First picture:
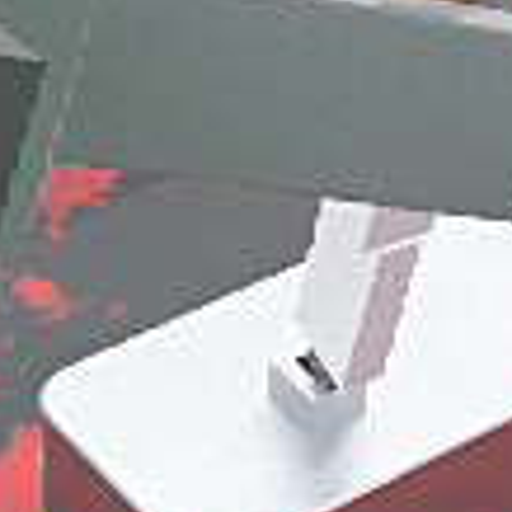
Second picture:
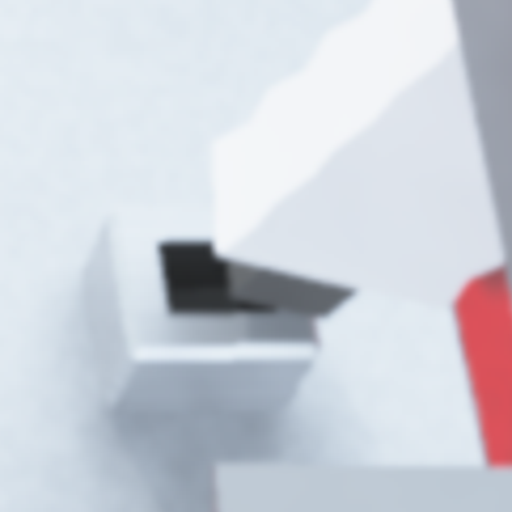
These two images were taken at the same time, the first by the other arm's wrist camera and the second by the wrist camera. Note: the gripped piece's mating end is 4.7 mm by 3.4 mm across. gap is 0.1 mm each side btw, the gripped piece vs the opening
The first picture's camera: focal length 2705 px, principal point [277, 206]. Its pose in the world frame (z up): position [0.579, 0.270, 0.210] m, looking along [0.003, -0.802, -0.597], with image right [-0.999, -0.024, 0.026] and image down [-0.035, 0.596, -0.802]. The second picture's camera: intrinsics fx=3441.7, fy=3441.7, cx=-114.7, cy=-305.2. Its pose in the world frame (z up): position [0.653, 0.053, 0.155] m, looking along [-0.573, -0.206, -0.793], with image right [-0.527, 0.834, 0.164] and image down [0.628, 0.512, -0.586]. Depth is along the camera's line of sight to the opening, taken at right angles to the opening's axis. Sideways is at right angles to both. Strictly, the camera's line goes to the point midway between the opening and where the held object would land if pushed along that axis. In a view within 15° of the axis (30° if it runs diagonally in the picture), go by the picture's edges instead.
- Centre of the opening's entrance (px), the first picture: [318, 365]
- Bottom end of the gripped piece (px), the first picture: [330, 373]
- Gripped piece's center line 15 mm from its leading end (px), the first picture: [355, 284]
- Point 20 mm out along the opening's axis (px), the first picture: [325, 216]
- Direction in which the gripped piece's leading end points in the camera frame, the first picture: [-0.15, 0.65, 0.74]
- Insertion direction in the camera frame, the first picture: [-0.03, 0.80, 0.60]
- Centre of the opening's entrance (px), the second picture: [216, 276]
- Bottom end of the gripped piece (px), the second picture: [274, 274]
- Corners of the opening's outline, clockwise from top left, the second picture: [155, 240], [263, 238], [277, 313], [167, 315]
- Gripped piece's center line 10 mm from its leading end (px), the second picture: [391, 172]
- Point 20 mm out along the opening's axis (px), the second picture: [339, 44]
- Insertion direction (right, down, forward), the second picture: [-0.16, 0.59, 0.79]
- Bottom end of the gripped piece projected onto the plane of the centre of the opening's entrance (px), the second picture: [270, 282]
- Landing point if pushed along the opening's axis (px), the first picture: [330, 378]

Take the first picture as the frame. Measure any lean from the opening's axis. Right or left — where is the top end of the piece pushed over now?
It is pushed over to the right.

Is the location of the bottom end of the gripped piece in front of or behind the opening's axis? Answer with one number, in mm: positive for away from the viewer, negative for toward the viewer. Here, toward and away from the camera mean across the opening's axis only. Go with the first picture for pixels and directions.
-2.1

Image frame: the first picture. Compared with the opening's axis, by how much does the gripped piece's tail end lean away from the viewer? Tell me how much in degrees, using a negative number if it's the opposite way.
-12

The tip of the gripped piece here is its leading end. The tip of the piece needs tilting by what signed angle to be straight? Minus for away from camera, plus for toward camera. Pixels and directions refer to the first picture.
+12°

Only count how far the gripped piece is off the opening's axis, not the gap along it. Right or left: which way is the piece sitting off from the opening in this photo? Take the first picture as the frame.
right

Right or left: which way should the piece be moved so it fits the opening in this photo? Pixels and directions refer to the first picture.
left

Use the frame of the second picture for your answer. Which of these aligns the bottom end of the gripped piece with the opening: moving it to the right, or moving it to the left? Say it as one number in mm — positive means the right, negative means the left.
-2.2

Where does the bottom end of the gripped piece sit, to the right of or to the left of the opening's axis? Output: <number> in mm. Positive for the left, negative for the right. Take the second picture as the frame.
-2.2
